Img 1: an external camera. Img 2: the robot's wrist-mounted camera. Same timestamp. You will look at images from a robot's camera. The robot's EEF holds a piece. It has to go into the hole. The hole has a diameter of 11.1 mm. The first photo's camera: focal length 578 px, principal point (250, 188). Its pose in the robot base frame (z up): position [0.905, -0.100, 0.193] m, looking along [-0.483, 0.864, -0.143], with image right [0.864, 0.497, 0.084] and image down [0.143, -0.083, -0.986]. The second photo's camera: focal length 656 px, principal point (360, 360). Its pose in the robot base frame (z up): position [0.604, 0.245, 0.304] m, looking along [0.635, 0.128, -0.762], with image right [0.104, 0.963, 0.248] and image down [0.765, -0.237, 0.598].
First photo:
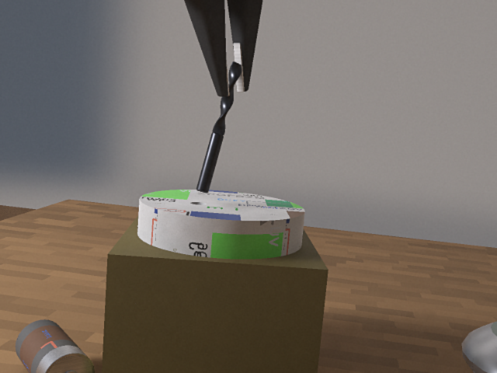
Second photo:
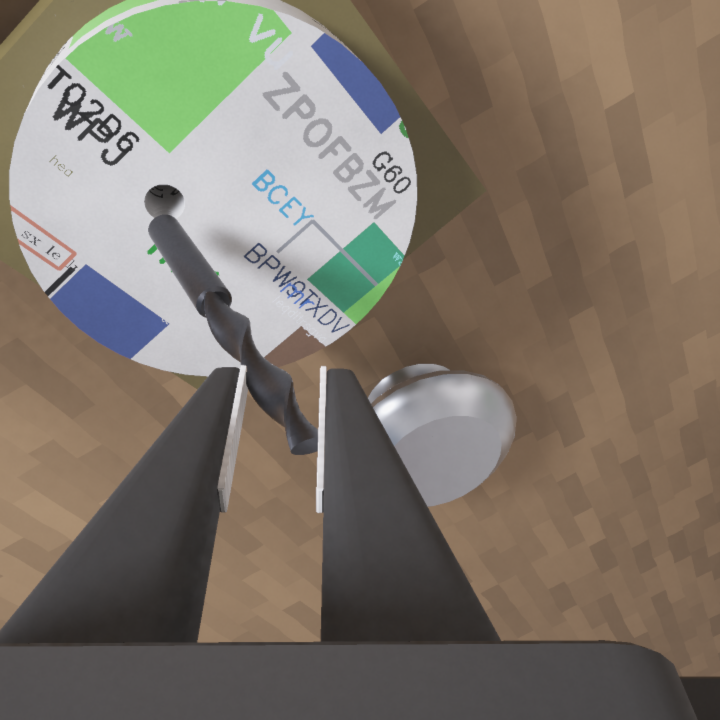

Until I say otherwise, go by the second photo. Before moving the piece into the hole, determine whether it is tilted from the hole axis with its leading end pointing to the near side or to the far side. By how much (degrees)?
0°
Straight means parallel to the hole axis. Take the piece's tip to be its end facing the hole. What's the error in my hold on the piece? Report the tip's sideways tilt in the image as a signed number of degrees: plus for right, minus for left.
-15°
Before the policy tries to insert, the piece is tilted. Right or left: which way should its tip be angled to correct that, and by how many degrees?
Right, 15 degrees
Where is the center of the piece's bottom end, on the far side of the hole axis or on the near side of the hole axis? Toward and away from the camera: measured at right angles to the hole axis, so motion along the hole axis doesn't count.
Far side
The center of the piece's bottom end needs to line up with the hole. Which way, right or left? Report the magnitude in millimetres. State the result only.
1 mm right
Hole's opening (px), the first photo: (198, 203)
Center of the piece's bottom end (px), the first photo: (201, 192)
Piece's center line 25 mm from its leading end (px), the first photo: (211, 156)
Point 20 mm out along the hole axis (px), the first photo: (200, 174)
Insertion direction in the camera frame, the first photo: [-0.08, 0.99, 0.14]
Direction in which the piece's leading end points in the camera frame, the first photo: [-0.26, 0.96, -0.05]
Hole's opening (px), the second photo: (164, 202)
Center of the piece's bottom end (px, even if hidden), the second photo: (163, 227)
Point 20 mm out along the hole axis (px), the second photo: (166, 235)
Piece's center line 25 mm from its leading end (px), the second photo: (192, 271)
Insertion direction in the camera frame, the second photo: [-0.25, -0.60, 0.76]
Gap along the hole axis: 9 mm
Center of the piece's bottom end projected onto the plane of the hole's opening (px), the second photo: (162, 214)
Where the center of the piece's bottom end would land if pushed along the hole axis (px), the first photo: (200, 204)
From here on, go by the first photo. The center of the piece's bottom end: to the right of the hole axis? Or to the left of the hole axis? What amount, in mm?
2 mm right
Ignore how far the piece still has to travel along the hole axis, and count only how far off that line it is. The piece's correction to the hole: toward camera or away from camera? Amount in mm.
Away from camera, 3 mm.
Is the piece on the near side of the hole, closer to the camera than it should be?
Yes
